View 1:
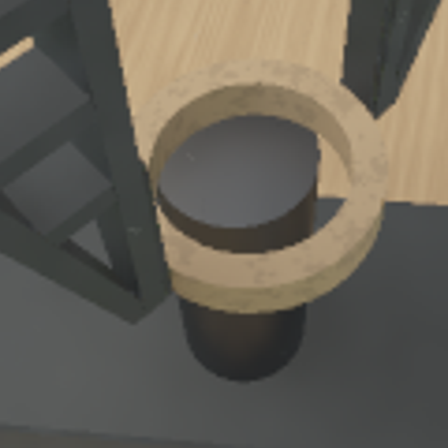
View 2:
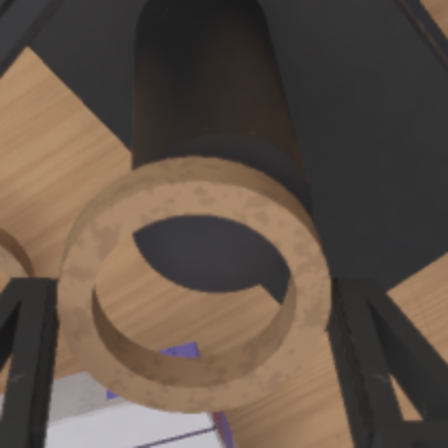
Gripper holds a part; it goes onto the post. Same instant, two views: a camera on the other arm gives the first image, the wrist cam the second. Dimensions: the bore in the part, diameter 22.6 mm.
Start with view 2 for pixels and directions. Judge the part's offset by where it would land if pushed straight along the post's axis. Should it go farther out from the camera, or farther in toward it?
Farther in toward the camera, 6 mm.
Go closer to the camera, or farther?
Closer.
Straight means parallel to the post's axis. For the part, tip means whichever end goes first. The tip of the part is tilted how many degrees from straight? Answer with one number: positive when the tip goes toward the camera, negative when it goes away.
-2°
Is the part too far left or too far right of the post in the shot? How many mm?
Left, 4 mm
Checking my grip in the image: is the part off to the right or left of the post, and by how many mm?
Left, 4 mm
